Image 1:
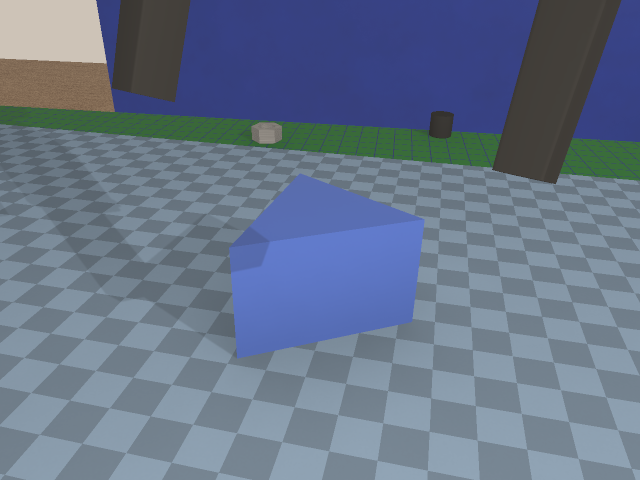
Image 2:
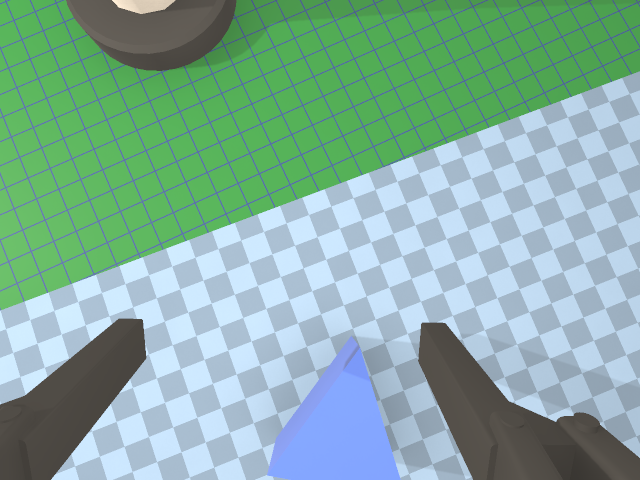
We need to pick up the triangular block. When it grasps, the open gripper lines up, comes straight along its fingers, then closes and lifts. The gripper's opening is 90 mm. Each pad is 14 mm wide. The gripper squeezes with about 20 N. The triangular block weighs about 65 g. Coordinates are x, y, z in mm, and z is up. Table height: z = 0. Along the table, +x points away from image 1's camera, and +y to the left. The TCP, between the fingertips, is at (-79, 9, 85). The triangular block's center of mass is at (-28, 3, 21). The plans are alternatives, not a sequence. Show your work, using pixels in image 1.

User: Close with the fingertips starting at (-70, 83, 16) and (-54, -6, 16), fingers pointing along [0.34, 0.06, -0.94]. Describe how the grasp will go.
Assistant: Open fingertips: (43, 345) and (344, 317)
Their height above the table: 16 mm
Way in: clear.
The fingers overlap it by 5 mm from their tips.
They only catch its edge, so the first finger pushes it aside.
Answer: A finger catches its edge, and pushes it aside.

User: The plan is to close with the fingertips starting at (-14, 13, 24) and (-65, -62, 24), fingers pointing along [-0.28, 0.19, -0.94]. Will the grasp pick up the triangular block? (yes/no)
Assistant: Open fingertips: (292, 237) and (536, 321)
Their height above the table: 24 mm
Way in: a finger hits the triangular block at (298, 179).
Answer: no
